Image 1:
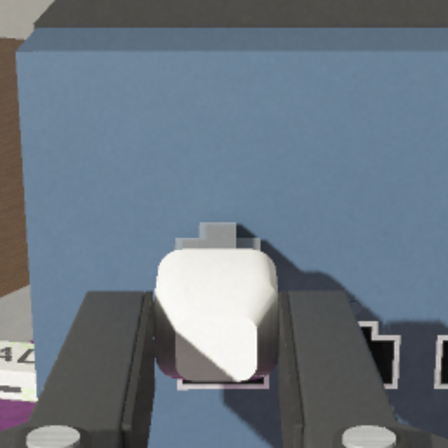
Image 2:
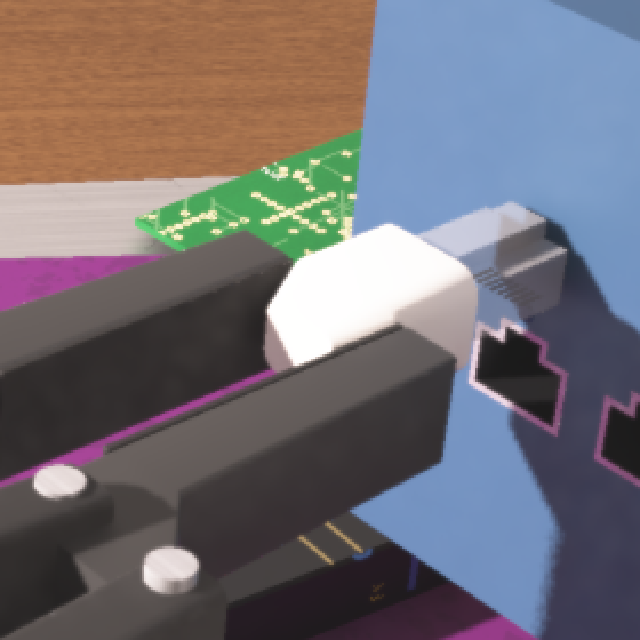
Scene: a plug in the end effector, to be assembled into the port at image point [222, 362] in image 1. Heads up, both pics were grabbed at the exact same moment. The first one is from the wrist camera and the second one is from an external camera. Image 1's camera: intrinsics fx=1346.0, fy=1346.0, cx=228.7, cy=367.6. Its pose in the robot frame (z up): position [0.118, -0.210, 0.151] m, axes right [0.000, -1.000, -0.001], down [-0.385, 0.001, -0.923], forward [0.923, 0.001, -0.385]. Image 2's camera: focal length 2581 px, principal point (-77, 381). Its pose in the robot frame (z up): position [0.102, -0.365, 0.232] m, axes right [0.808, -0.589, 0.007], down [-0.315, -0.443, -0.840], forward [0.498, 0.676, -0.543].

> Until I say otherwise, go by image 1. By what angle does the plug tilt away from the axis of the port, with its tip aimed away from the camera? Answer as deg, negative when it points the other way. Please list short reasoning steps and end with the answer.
If it were straight, the plug would be seen about 18° from end-on
It's seen about 18° from end-on
Its rear end leans 18 - 18 = 0°
=> 0

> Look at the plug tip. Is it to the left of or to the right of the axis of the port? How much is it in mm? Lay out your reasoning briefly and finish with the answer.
Tip at (217, 259), port at (222, 362)
Gap along the axis ≈ 1.3 mm
Pushed straight in, it lands at (217, 256)
Its miss has a component of 6.8 px to the left
Scale that way ≈ 7.03 px/mm
Offset = 6.8 / 7.03 = 1.0 mm
=> 1.0 mm left

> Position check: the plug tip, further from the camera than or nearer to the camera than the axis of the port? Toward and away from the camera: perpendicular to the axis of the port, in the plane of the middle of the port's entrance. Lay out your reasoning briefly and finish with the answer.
Image 1: tip at (217, 259), port at (222, 362)
Image 2: tip at (523, 254), port at (517, 378)
Let g be the gap along the axis, d the offset away from image 1's camera, and s the offset to the right in image 1
s ≈ -1.0 mm
In image 1 it looks -14.3 mm out along the axis: 0.38 g + 0.92 d + 0.01 s = -14.3
In image 2 it looks -6.2 mm out along the axis: 0.75 g + 0.48 d - 0.46 s = -6.2
Solving: g = 1.4 mm, d = -16.1 mm
=> Nearer

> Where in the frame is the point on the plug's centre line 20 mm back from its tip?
(216, 309)

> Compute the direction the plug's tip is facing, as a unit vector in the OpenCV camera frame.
[0.00, -0.39, 0.92]

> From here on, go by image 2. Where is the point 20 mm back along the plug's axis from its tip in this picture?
(391, 310)

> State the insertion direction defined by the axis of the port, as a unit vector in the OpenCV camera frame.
[0.81, -0.31, 0.50]

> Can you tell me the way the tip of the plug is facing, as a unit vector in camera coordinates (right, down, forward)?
[0.81, -0.32, 0.50]

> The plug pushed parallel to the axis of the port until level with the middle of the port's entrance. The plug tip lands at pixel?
(532, 251)

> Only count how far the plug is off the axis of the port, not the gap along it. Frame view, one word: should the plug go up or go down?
down
